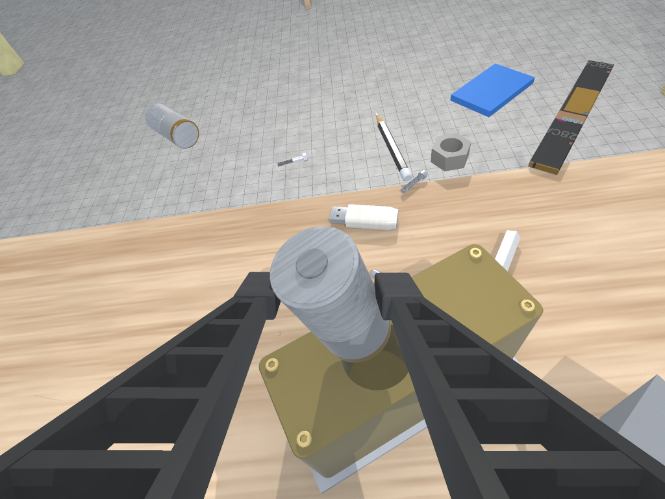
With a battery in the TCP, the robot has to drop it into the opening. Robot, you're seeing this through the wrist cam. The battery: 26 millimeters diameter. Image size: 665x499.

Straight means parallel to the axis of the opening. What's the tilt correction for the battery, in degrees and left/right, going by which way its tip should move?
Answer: 10° left

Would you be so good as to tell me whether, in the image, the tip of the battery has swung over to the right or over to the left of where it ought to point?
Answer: It has swung 10° over to the right.

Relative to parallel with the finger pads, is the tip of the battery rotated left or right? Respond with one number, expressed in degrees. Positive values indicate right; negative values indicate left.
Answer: 18

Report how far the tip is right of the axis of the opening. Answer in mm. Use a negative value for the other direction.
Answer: -5.6

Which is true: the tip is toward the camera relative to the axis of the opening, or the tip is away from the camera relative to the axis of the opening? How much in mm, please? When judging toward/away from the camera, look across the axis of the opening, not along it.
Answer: away, 6.6 mm

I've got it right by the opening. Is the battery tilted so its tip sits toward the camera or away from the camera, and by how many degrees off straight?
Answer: Tip away from the camera, 3°
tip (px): (357, 328)
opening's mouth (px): (376, 353)
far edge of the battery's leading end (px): (352, 298)
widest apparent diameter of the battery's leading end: 68 px
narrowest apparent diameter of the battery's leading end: 63 px
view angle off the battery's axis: 25°
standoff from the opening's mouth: 11.1 mm
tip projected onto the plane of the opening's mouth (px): (359, 340)
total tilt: 10°
